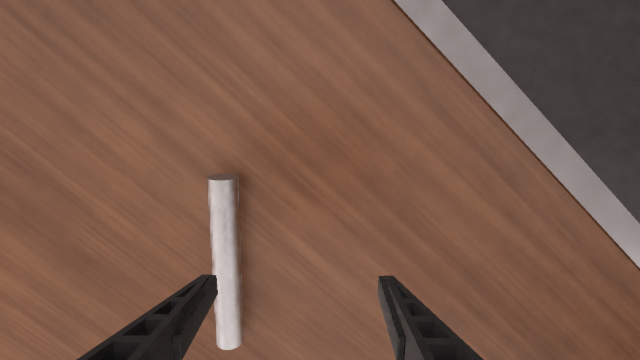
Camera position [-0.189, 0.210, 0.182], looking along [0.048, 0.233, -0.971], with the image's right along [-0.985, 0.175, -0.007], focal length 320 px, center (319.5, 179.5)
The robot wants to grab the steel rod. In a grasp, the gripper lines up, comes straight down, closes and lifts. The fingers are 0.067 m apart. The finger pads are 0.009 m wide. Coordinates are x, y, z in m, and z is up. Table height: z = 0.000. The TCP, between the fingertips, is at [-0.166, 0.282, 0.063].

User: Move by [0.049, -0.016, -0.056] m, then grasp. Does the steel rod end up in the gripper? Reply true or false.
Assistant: true

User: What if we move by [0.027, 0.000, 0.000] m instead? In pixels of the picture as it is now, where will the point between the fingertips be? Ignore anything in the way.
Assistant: [234, 294]

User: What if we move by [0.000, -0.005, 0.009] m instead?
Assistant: [293, 284]
